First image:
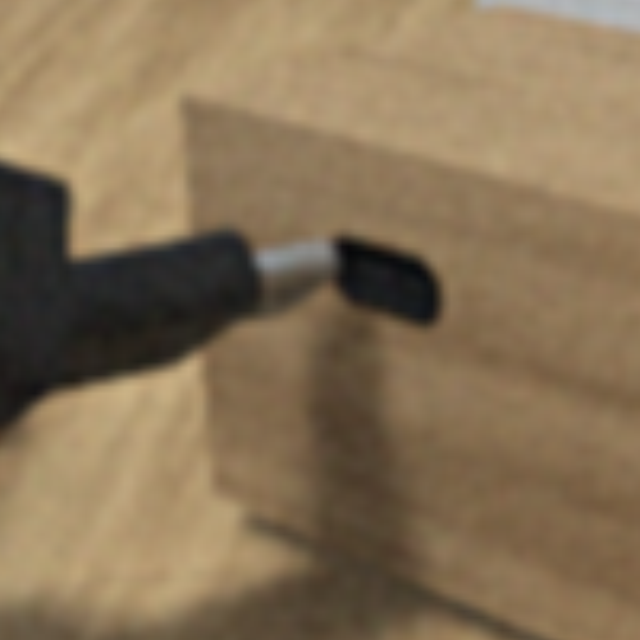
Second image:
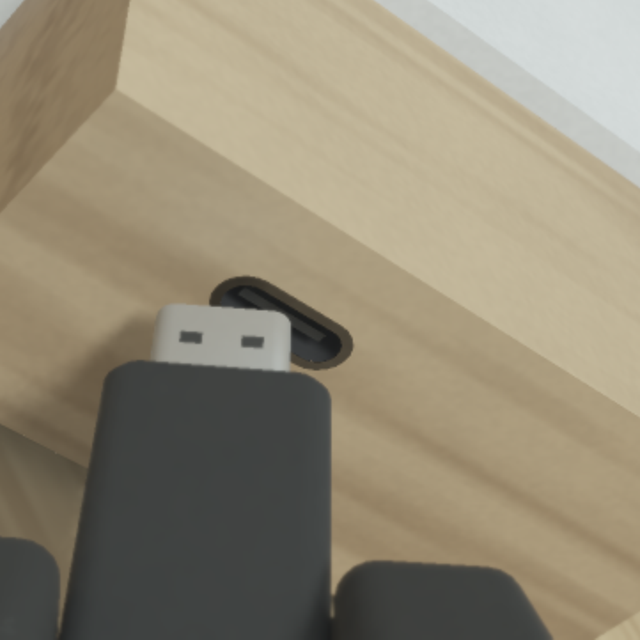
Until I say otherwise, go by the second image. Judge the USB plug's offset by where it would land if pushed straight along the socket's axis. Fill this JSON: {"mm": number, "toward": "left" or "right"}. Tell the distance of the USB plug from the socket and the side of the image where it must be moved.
{"mm": 3.7, "toward": "right"}
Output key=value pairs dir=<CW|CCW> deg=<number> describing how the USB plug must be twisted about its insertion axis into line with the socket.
dir=CW deg=35
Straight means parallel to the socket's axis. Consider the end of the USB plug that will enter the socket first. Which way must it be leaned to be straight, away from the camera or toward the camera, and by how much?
Toward the camera, 6°
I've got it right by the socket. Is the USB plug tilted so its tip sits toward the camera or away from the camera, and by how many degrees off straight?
Tip away from the camera, 6°
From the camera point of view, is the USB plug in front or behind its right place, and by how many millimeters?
In front, 2.6 mm
